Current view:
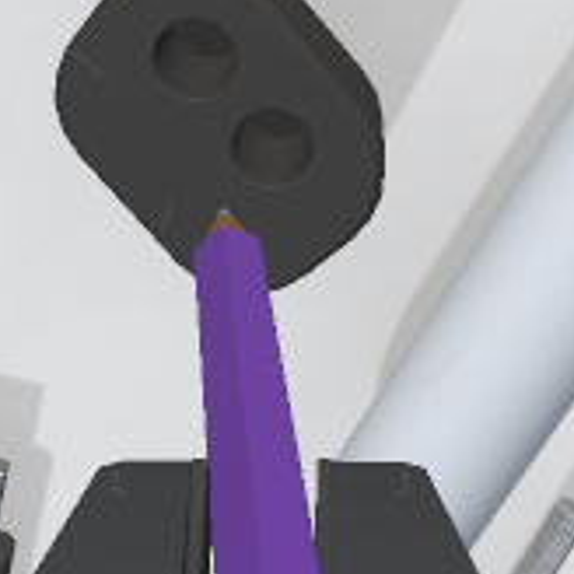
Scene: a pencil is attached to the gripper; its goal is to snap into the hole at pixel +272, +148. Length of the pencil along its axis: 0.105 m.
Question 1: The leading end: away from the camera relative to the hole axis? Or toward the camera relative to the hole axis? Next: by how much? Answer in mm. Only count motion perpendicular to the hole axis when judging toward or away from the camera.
4 mm away
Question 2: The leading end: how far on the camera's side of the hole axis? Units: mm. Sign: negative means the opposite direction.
-4
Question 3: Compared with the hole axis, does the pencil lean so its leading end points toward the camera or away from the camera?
away
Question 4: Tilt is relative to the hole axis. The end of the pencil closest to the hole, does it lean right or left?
It leans left.
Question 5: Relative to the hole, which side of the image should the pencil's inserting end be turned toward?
Right
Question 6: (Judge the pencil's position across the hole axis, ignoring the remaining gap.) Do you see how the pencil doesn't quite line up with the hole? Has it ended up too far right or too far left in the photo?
It's ended up too far left.
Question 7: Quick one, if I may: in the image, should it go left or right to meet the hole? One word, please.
right
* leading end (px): (223, 212)
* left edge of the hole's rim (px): (233, 139)
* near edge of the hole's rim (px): (280, 110)
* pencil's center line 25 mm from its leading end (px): (233, 293)
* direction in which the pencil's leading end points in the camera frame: [-0.07, -0.37, 0.93]
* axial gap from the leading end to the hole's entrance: 14 mm
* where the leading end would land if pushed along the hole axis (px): (233, 173)
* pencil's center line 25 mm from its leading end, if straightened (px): (203, 297)
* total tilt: 7 deg
